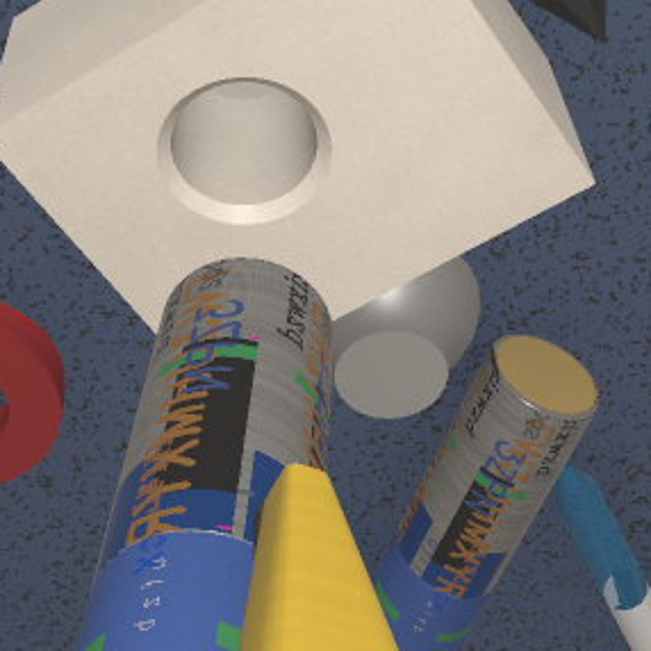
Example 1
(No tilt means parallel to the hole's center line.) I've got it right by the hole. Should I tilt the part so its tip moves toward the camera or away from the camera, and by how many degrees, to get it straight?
Tip toward the camera, 7°
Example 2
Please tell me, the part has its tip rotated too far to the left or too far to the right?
Too far to the right.
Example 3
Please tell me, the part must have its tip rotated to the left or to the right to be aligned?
To the left.
